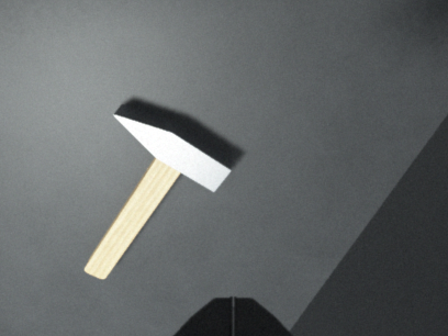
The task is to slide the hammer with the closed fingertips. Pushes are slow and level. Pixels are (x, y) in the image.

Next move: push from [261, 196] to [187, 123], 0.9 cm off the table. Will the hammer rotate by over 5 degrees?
Yes.
